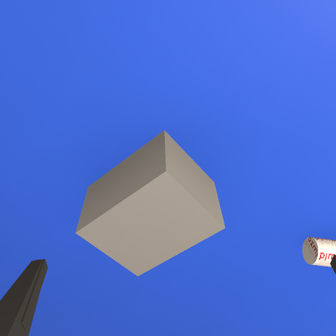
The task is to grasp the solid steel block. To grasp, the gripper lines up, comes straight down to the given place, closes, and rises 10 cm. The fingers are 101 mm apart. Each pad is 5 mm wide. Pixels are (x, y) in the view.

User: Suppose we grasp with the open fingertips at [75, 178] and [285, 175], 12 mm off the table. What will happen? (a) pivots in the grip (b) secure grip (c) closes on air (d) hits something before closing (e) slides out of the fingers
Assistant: e
